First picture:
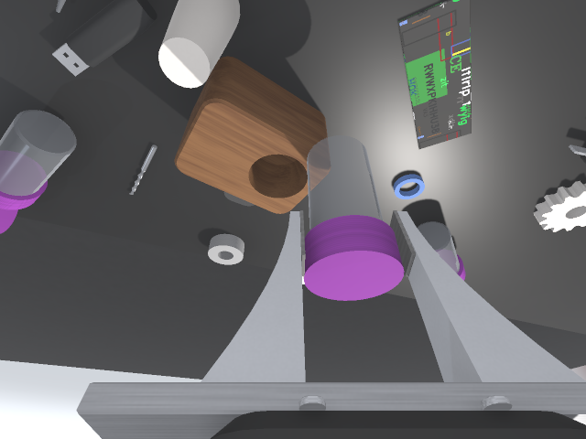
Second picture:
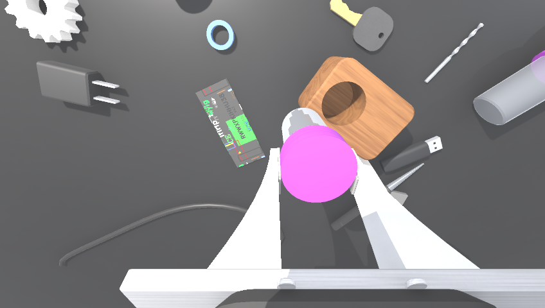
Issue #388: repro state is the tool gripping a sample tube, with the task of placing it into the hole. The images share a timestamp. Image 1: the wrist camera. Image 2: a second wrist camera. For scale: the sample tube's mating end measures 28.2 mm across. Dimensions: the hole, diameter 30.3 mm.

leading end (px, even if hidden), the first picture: [336, 159]
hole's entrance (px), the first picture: [278, 177]
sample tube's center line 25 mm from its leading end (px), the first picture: [342, 197]
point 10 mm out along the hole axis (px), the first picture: [277, 191]
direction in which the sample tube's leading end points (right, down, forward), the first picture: [0.00, -0.77, 0.64]
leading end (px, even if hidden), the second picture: [302, 127]
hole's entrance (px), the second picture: [343, 104]
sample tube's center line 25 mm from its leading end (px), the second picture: [307, 140]
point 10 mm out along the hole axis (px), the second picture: [348, 107]
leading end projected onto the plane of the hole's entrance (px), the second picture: [301, 125]
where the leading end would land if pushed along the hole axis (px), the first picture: [336, 154]

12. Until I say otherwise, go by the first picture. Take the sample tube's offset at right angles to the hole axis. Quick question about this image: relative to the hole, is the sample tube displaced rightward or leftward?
It's displaced rightward.

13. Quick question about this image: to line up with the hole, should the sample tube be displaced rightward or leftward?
It should be displaced leftward.

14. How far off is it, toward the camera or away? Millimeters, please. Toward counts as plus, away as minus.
+13.5 mm
